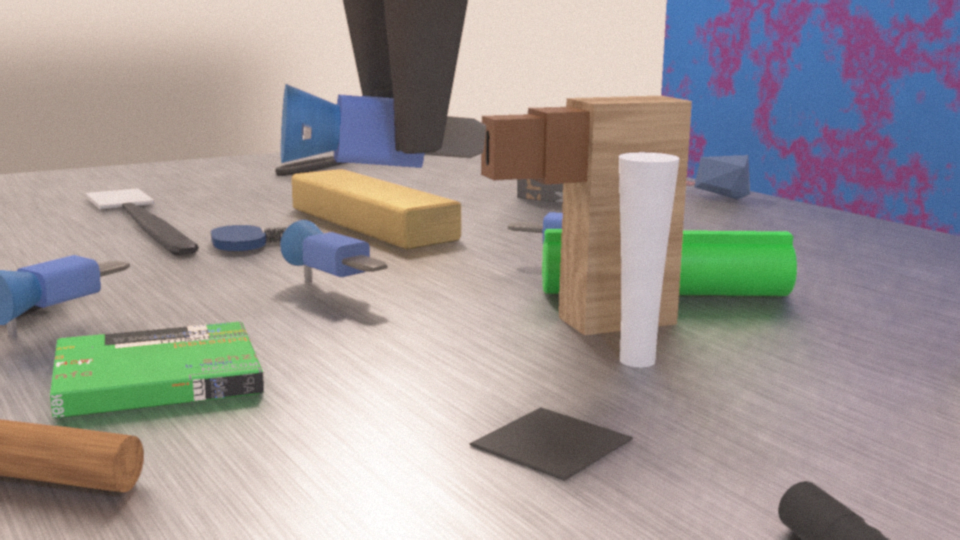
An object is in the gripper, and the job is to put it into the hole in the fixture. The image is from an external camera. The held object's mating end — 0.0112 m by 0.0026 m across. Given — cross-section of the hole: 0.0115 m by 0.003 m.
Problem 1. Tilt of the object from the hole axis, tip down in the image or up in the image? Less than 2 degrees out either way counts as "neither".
Down
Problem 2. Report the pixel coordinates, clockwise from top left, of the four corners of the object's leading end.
(484, 124), (486, 125), (483, 153), (481, 152)
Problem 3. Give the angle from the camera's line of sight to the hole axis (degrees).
68.5
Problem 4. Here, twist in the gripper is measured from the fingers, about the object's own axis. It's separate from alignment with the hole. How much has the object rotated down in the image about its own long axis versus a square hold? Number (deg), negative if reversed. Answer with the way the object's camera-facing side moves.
+0.5
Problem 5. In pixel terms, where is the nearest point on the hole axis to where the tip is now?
(412, 151)
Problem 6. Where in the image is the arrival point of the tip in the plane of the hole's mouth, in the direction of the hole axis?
(573, 135)
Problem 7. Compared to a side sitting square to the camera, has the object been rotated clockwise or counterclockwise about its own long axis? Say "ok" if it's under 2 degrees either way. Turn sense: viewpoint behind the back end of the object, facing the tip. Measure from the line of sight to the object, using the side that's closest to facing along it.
Clockwise
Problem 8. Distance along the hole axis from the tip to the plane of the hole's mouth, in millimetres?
27 mm
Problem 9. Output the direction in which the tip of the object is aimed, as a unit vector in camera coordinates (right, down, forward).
[0.97, 0.04, 0.26]
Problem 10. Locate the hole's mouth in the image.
(487, 147)
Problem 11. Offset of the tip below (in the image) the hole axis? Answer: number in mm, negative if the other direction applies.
-3
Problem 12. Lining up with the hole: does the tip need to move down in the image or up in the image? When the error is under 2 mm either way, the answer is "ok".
Down
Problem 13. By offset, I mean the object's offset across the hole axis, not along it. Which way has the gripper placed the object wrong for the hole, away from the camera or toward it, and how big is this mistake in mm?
Toward the camera, 67 mm.
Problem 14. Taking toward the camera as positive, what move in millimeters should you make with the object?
-67 mm
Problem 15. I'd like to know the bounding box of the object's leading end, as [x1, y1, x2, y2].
[481, 124, 486, 153]
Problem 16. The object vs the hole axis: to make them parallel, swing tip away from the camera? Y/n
Yes
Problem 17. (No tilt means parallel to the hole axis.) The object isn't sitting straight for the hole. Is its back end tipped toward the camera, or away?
Away
